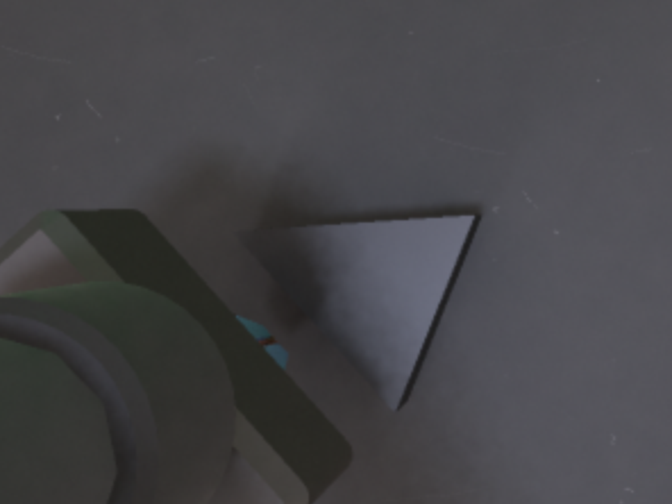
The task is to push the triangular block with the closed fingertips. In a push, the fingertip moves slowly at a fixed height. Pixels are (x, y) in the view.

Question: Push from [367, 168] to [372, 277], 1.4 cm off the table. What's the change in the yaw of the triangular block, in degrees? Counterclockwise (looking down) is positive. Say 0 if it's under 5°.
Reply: 0
